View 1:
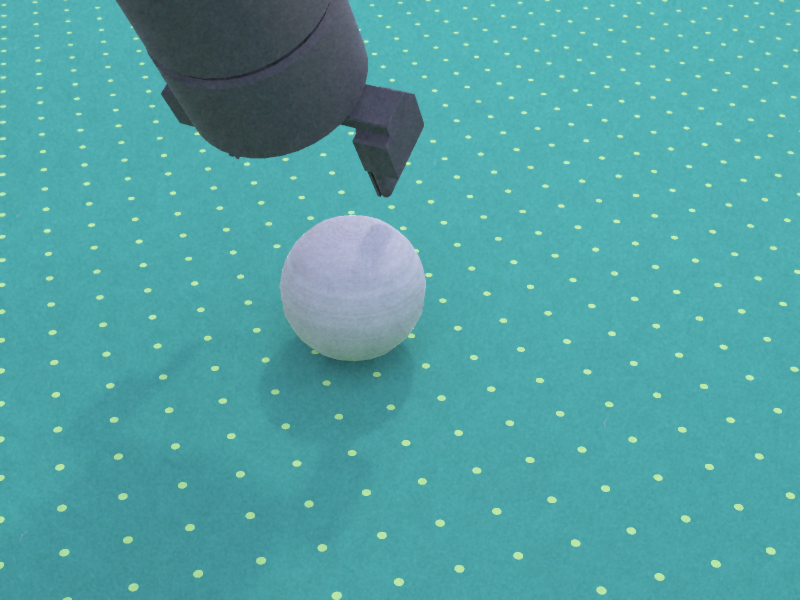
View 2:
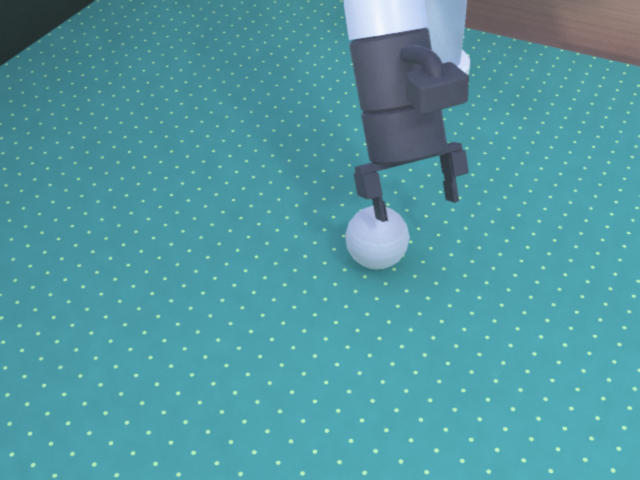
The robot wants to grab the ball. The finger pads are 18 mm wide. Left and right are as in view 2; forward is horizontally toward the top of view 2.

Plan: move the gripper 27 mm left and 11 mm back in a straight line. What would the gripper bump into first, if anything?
Nothing
